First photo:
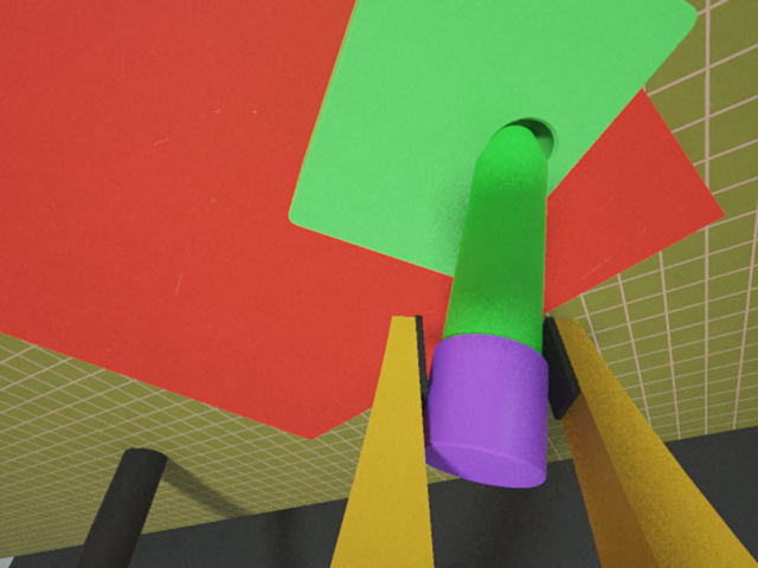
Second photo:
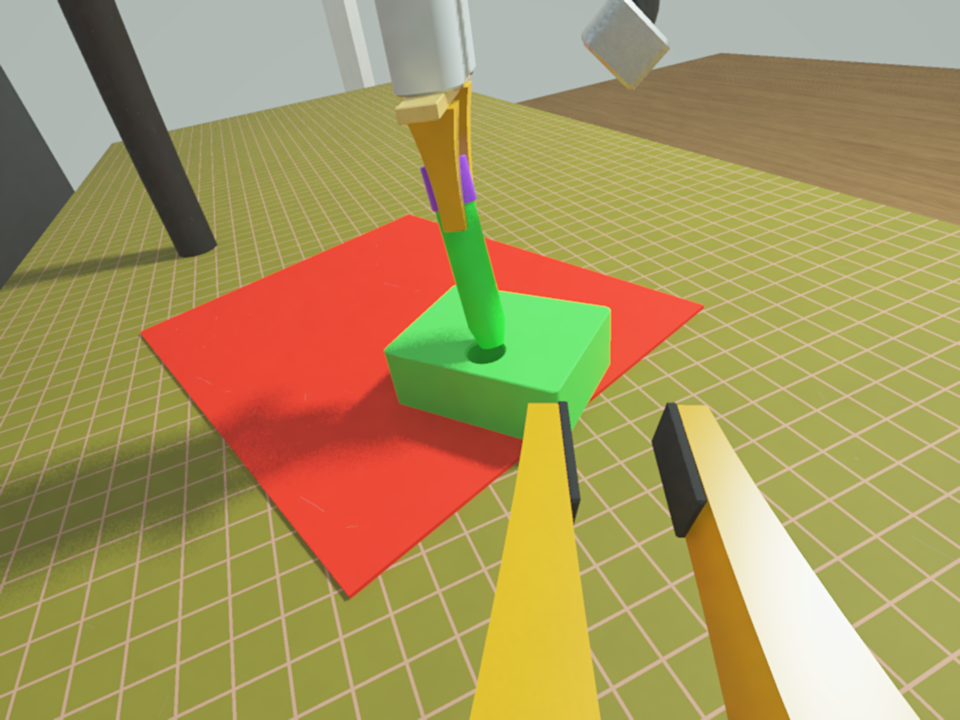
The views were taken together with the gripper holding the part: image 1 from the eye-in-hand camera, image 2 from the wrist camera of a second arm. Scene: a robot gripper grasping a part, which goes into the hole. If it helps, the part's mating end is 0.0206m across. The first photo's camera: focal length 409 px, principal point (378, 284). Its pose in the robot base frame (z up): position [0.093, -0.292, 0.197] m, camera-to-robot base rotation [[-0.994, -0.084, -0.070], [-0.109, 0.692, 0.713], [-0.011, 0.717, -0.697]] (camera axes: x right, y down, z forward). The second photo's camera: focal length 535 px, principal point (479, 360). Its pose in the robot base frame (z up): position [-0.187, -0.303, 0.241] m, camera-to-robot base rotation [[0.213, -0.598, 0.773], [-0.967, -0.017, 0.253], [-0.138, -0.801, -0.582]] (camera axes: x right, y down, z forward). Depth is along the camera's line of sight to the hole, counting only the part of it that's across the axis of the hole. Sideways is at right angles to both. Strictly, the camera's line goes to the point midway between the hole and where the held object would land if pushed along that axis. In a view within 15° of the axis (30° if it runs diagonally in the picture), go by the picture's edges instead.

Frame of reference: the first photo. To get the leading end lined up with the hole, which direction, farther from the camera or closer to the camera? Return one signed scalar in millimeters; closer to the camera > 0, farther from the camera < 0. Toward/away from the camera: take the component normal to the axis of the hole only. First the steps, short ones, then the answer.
The first photo: leading end at (512, 144), hole at (521, 152)
The second photo: leading end at (492, 343), hole at (485, 351)
Let g be the gap along the axis, d the offset away from the first photo's camera, and s the offset to the right in the first photo
s ≈ -1.2 mm
In the first photo it looks -3.4 mm out along the axis: 0.54 g + 0.84 d + 0.01 s = -3.4
In the second photo it looks 3.5 mm out along the axis: 0.82 g - 0.22 d - 0.52 s = 3.5
Solving: g = 2.1 mm, d = -5.4 mm
=> -5.4

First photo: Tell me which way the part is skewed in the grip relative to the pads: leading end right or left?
Right

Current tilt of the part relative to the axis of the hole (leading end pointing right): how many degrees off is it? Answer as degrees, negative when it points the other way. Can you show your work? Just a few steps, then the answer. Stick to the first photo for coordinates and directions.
Leading end at (512, 144)
50 mm back along its center line: (499, 268)
If it were straight, that would be at (560, 250)
The difference has a component of 64.0 px left
At about 4.5 px/mm, that's 64.0 / 4.5 = 14.2 mm
Its rear end leans asin(14.2 / 50) = 16° that way, so its leading end points right
=> 16
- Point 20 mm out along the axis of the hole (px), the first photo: (537, 187)
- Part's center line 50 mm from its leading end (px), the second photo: (468, 254)
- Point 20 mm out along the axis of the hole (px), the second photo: (480, 320)
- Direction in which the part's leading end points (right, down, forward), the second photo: [0.26, 0.90, 0.34]
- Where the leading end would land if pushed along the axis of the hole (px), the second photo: (492, 346)
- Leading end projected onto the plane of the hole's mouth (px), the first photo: (511, 141)

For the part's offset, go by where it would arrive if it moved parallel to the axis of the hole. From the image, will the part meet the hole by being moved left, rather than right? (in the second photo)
Yes

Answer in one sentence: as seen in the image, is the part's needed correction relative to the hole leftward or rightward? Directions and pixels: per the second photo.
Its needed correction is leftward.
